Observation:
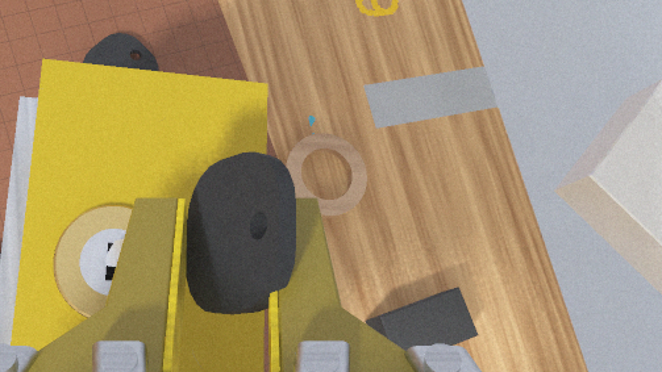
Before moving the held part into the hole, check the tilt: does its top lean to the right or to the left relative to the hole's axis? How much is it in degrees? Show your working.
Bottom at (111, 260)
50 mm back along its center line: (286, 222)
If it were straight, that would be at (145, 196)
The difference has a component of 147.4 px to the right
At about 7.28 px/mm, that's 147.4 / 7.28 = 20.2 mm
Its top leans asin(20.2 / 50) = 24° that way, so its bottom points to the left
Answer: 24 degrees right

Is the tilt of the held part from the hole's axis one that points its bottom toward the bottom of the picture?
no
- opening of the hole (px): (113, 261)
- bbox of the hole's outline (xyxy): [105, 242, 122, 281]
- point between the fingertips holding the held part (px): (226, 221)
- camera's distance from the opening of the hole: 16.2 cm
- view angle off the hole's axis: 11 degrees
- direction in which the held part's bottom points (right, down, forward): [-0.61, 0.24, 0.76]
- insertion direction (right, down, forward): [-0.24, 0.32, 0.92]

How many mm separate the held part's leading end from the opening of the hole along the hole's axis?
Can't tell exactly when looking along the axis: roughly 0 to 3 mm. A side view would settle it.
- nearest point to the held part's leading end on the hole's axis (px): (114, 261)
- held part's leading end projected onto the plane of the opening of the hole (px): (110, 261)
